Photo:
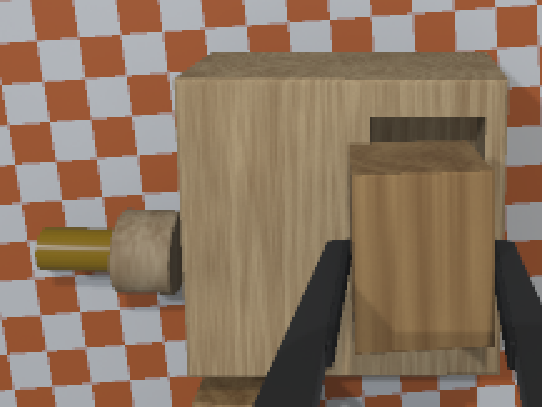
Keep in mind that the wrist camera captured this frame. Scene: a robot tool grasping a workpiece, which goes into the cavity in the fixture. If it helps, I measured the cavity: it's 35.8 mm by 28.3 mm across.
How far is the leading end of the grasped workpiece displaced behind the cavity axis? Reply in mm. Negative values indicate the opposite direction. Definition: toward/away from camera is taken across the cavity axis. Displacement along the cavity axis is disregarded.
0.9
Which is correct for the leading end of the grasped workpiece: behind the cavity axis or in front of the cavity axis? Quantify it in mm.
0.9 mm behind
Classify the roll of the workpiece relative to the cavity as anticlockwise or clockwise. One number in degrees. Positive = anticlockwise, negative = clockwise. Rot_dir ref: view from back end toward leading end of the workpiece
1
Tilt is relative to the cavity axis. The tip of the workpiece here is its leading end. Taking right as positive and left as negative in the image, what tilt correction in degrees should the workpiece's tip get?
5°
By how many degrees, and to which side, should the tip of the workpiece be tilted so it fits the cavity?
5° to the right
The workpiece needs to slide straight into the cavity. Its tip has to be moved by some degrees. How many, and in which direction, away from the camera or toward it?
4 degrees, toward the camera.
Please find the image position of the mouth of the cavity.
(426, 187)
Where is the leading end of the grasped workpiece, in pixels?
(408, 215)
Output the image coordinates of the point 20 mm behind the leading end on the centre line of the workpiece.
(417, 242)
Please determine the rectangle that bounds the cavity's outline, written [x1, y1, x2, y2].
[369, 117, 485, 256]
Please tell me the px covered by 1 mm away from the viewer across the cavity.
3.9
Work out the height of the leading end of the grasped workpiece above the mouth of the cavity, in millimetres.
15.4
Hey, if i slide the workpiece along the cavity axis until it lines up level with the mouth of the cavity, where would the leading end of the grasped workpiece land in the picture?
(406, 193)
